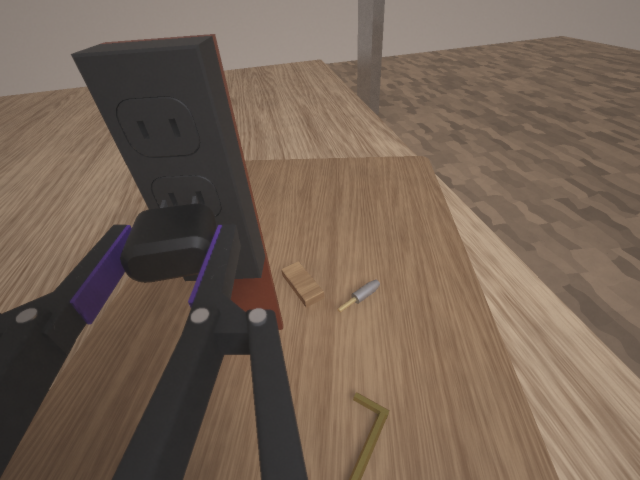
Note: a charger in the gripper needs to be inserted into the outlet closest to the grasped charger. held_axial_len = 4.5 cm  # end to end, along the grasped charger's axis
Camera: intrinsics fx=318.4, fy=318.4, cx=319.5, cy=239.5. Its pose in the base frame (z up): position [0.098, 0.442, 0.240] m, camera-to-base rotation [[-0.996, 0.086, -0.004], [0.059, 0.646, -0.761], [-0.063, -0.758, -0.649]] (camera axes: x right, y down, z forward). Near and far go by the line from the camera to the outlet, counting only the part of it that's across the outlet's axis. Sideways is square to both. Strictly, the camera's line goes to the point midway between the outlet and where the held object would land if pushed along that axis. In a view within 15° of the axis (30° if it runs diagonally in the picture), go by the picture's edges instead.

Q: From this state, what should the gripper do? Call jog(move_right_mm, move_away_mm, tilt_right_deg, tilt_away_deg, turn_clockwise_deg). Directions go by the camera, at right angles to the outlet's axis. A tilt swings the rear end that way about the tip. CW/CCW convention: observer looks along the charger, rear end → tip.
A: jog(1.0, 0.0, -8, 14, -4)
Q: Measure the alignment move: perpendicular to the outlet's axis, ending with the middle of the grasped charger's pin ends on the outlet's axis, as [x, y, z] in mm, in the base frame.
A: [-0.8, 0.0, -0.6]
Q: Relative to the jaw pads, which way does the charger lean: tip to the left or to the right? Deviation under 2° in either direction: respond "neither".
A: Left
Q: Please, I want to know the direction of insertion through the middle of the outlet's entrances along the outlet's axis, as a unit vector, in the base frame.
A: [-0.06, -1.00, 0.00]
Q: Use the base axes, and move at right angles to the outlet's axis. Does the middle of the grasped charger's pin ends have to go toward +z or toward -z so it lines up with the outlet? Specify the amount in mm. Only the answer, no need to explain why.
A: 0.6 mm -z
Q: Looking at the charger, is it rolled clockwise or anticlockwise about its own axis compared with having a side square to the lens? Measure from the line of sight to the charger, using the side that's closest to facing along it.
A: Anticlockwise
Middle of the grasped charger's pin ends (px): (181, 204)
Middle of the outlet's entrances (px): (186, 198)
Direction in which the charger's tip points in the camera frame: [-0.26, -0.54, 0.80]
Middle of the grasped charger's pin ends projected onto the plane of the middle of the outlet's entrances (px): (184, 197)
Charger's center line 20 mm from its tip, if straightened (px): (164, 232)
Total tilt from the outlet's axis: 16°
